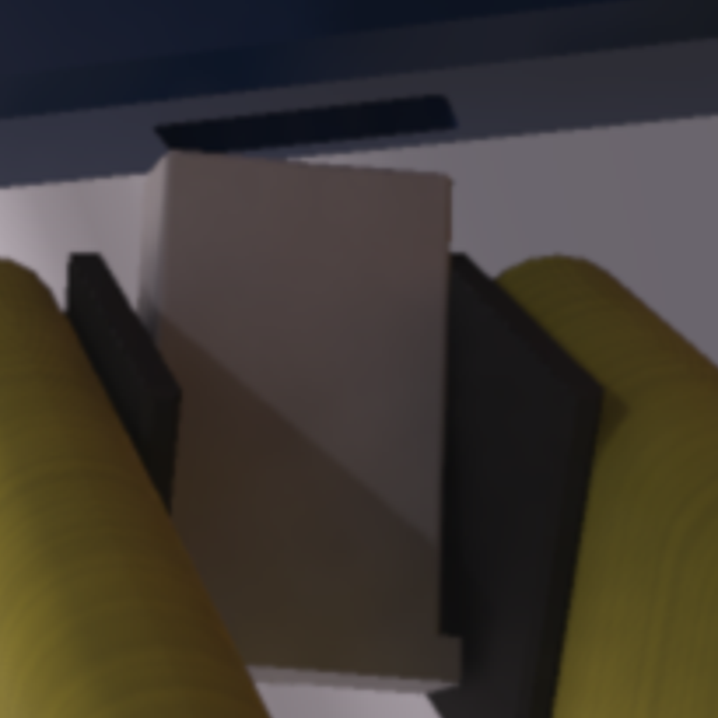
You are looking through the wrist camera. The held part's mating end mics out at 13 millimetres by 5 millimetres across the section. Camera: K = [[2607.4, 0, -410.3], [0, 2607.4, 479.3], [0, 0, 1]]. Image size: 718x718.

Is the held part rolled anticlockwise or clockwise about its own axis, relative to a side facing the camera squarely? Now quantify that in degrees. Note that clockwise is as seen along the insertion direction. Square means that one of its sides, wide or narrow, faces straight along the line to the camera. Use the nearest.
14° clockwise
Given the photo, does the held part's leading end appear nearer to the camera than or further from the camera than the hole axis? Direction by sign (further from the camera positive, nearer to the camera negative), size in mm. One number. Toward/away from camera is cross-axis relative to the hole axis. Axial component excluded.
-2.8
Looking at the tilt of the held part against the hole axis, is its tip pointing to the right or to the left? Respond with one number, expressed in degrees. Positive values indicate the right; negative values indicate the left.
+3
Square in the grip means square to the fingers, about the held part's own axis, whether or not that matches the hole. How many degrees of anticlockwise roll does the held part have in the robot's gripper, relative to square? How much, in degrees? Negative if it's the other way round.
0
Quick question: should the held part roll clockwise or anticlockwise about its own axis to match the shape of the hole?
anticlockwise
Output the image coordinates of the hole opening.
[304, 127]
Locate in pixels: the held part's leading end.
[295, 175]
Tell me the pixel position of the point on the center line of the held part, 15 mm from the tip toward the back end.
[282, 499]
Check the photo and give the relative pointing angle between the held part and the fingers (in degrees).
58
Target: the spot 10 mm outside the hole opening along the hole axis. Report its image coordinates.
[309, 334]
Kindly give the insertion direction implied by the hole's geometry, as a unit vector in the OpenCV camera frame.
[0.03, -0.98, 0.19]
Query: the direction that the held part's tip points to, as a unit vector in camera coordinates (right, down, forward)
[0.09, -0.98, 0.17]
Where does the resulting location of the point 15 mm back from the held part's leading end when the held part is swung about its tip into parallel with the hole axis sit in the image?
[301, 499]
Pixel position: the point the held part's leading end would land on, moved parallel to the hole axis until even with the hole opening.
[294, 108]
